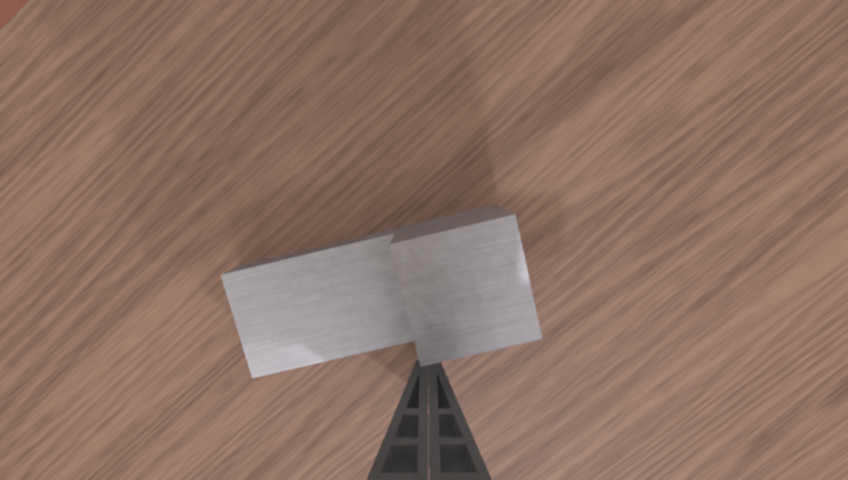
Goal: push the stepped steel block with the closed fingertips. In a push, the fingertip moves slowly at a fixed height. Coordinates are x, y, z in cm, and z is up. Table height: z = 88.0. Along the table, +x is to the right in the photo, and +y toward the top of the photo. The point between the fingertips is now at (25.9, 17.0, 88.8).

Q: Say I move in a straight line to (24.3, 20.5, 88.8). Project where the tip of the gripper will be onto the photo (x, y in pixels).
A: (381, 287)

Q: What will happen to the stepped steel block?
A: It slides, and turns clockwise by about 25° (seen from above).
